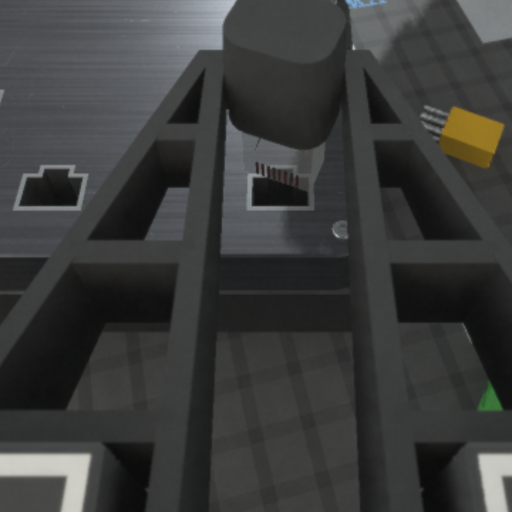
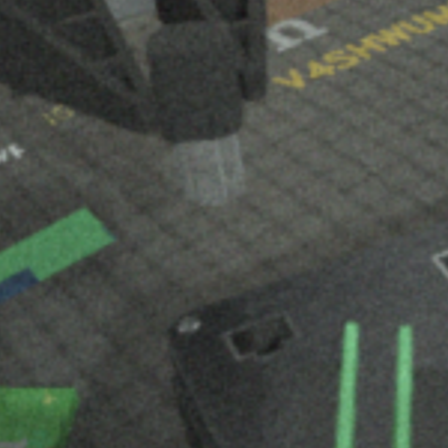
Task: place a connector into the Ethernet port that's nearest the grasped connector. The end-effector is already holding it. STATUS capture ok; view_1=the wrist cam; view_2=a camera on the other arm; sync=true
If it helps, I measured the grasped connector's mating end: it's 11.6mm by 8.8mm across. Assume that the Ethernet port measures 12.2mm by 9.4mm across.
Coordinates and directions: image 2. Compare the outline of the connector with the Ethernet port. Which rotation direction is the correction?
Counterclockwise
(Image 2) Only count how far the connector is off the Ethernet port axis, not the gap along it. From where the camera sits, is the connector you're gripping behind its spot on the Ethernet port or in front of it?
Behind
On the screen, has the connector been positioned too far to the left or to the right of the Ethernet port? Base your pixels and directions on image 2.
It has been positioned too far to the left.
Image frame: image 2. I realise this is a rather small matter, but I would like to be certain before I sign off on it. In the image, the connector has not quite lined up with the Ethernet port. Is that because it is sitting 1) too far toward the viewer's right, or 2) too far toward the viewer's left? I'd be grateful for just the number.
2
